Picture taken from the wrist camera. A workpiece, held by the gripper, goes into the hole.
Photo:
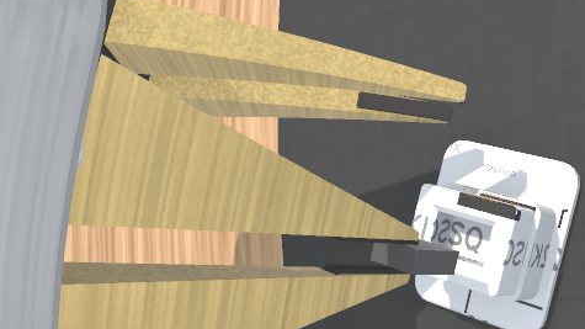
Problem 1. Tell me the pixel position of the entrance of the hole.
(456, 238)
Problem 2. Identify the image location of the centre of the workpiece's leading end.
(436, 256)
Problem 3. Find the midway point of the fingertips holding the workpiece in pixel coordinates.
(408, 254)
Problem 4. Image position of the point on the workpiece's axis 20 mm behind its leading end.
(396, 255)
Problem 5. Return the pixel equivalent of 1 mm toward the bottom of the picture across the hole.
3.1
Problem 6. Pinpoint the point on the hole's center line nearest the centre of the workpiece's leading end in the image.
(431, 236)
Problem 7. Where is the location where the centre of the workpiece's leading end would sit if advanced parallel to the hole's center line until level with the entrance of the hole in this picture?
(462, 257)
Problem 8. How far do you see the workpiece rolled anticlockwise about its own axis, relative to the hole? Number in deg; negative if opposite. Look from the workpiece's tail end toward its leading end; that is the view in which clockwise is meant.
0.0
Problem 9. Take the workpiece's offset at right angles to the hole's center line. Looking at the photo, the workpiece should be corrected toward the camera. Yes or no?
No
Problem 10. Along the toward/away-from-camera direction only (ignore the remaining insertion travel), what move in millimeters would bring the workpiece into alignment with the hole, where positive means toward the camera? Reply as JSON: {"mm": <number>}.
{"mm": -2.4}
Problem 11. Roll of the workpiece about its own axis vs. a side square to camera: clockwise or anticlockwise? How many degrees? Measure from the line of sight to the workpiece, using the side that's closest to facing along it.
clockwise, 13.5°
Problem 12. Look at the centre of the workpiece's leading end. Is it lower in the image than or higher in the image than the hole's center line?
lower
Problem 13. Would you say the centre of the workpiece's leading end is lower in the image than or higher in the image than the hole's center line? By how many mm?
lower, 6.0 mm
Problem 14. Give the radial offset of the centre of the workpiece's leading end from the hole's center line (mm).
6.5 mm
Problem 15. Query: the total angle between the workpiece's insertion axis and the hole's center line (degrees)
0.0°
